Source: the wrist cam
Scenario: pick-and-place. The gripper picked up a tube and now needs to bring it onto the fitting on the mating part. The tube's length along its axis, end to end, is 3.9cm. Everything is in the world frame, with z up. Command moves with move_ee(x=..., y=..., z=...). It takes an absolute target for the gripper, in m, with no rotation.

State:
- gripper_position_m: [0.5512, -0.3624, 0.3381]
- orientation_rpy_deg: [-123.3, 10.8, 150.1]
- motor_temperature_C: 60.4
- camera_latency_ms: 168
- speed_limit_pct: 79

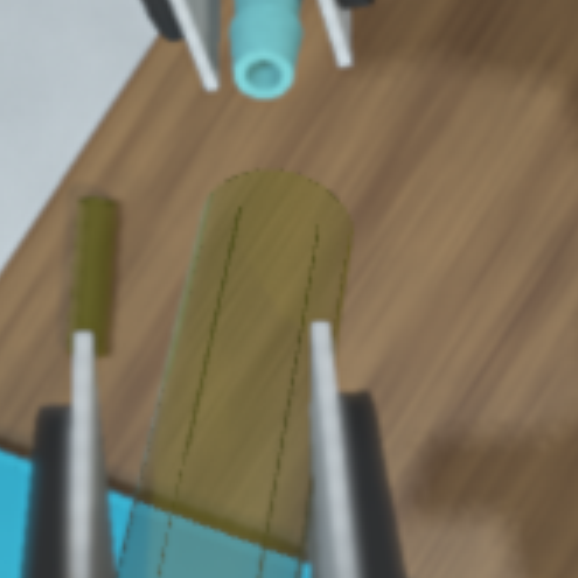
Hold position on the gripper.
move_ee(x=0.5512, y=-0.3624, z=0.3381)
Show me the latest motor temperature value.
60.4 C
